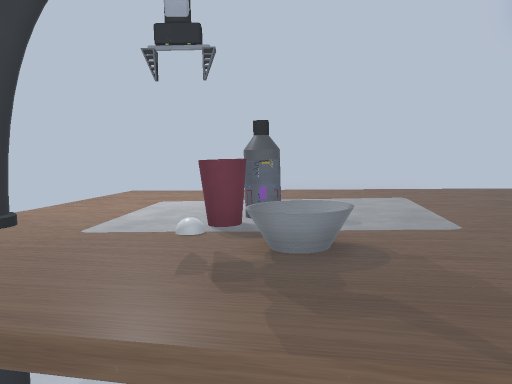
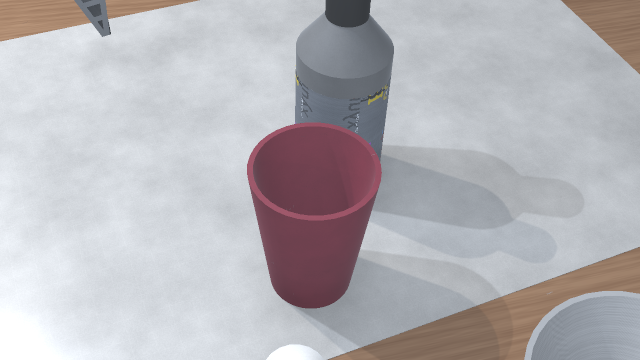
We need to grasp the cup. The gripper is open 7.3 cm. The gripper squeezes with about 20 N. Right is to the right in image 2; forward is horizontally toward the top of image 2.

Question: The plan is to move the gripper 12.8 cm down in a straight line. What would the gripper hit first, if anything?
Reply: Nothing
